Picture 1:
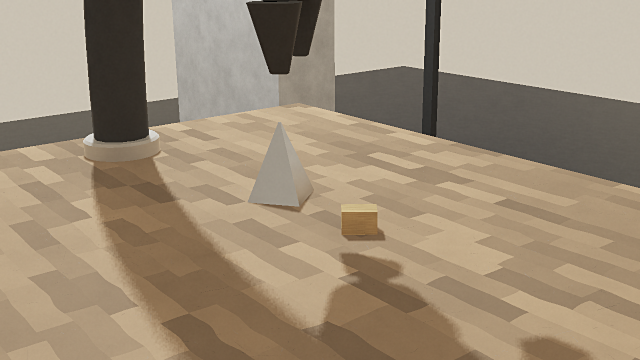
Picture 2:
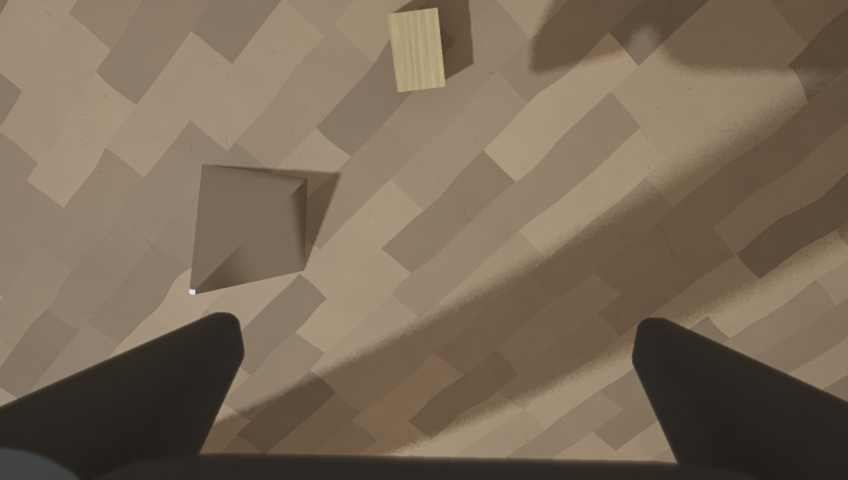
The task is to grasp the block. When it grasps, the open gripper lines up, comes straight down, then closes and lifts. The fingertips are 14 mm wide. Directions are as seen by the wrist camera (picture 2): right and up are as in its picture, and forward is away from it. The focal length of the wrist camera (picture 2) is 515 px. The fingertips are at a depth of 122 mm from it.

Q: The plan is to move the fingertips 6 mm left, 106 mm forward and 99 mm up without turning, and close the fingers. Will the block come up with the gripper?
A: Yes.

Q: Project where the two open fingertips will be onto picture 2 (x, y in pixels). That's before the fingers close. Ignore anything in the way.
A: [312, 68] and [522, 68]
